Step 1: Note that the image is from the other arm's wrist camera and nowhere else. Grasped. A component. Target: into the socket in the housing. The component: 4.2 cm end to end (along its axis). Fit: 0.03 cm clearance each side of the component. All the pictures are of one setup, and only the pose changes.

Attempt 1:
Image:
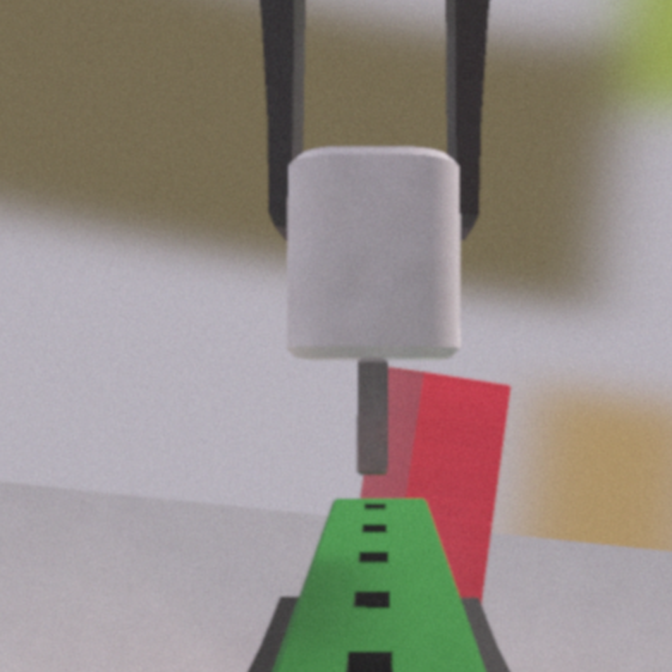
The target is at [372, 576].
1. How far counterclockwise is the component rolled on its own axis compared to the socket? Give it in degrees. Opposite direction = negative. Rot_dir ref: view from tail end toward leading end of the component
0

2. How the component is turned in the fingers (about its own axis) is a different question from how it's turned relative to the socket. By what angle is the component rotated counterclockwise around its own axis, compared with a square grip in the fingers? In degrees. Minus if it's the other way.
0
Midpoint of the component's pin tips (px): [373, 462]
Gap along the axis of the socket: 16 mm

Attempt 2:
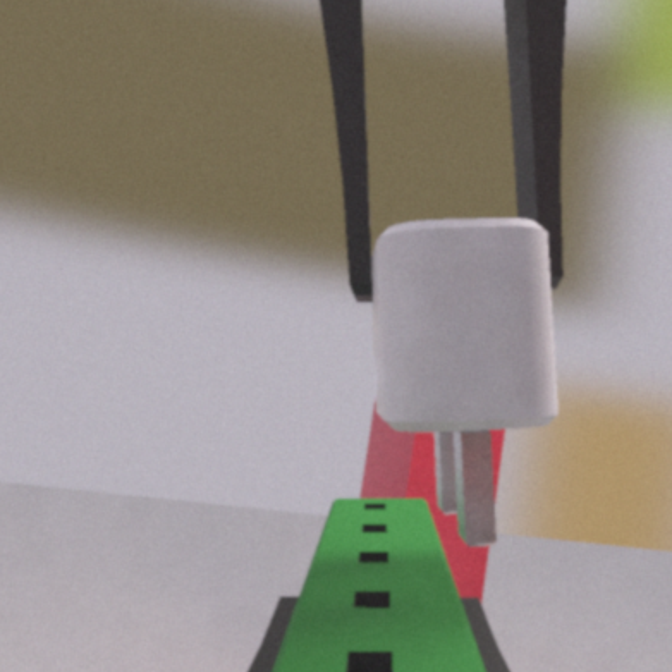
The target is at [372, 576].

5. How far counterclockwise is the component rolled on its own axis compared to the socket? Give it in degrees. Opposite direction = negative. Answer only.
+3

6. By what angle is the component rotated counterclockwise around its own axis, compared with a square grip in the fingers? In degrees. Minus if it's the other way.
+3
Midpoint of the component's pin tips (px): [463, 524]
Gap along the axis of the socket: 7 mm

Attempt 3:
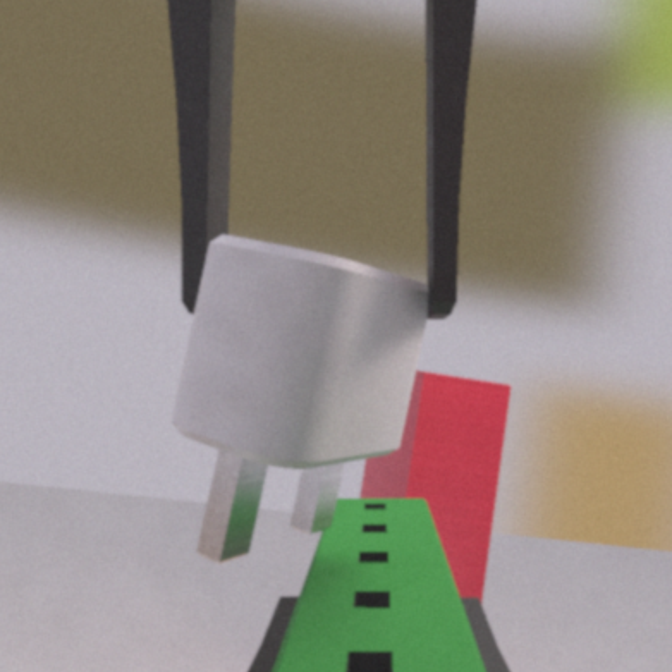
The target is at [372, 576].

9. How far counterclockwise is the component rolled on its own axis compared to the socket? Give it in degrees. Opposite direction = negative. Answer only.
-27

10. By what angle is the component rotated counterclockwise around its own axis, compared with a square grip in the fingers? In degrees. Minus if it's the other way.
-28
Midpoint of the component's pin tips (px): [270, 541]
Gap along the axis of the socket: 4 mm

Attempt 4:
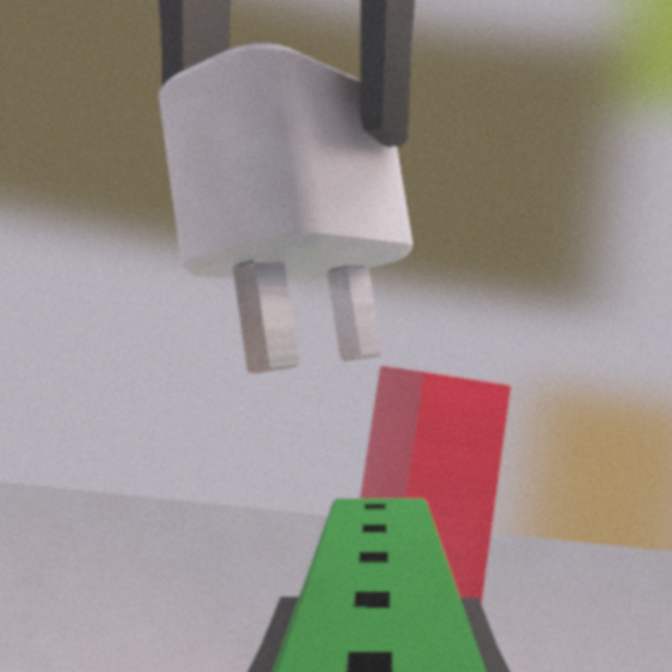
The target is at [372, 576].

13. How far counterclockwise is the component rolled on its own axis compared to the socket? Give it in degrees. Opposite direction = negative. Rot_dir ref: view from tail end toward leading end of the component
-32

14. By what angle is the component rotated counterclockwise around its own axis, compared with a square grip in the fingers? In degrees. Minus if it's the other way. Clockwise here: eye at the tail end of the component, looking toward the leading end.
-16
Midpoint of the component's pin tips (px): [321, 364]
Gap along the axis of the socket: 30 mm

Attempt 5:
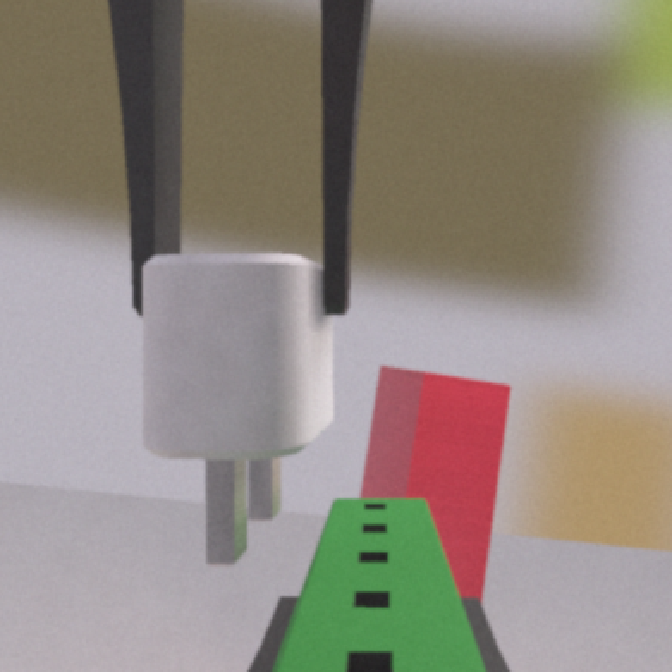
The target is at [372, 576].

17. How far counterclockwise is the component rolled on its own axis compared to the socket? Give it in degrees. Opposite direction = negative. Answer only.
-5

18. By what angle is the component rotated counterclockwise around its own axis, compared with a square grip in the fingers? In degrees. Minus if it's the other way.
-5
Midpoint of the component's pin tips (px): [247, 536]
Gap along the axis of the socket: 4 mm

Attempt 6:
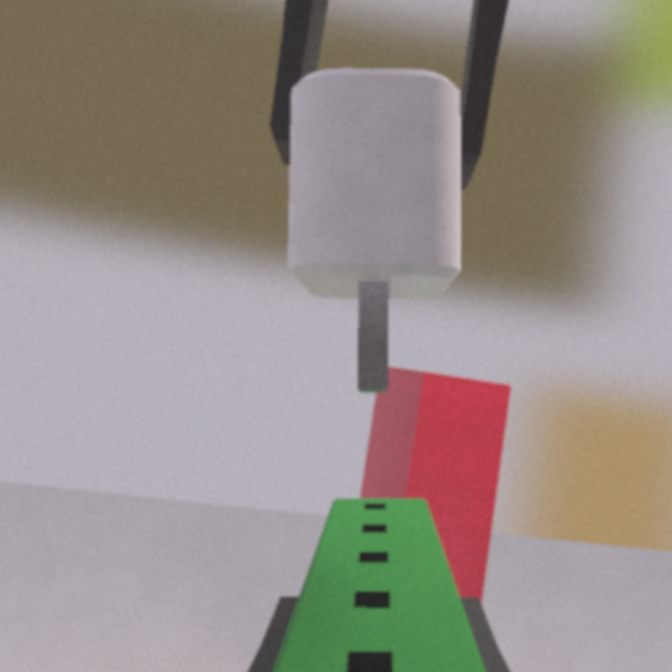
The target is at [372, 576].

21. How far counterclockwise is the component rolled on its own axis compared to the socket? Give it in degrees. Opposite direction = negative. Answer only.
0

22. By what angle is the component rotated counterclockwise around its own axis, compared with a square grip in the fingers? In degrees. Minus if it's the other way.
0
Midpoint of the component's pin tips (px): [373, 389]
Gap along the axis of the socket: 27 mm

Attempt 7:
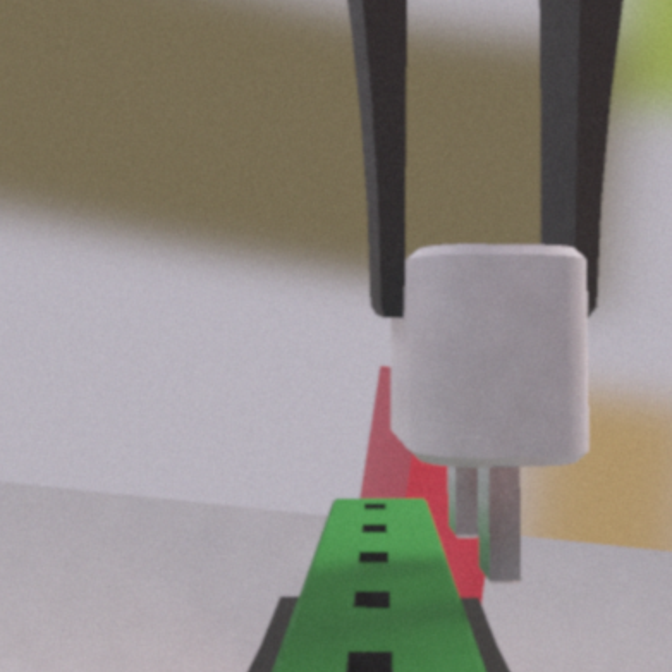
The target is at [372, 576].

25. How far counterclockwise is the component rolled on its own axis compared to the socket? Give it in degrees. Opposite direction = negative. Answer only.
+5

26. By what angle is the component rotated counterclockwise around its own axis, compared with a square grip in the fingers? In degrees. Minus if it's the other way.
-1
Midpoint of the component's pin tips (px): [480, 553]
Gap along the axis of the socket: 4 mm

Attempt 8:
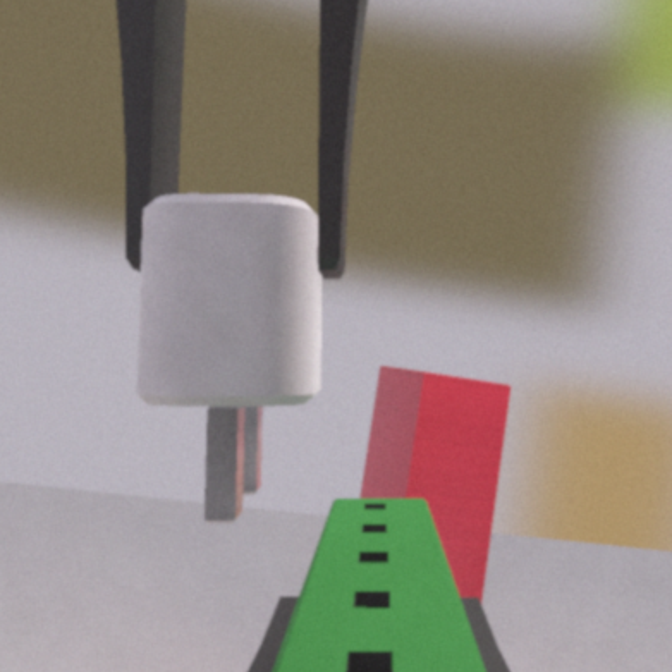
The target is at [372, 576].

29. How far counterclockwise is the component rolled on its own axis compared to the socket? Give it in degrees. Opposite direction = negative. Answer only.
+2

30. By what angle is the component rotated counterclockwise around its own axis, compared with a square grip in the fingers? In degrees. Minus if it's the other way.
+2
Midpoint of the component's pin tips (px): [236, 504]
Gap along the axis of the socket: 10 mm
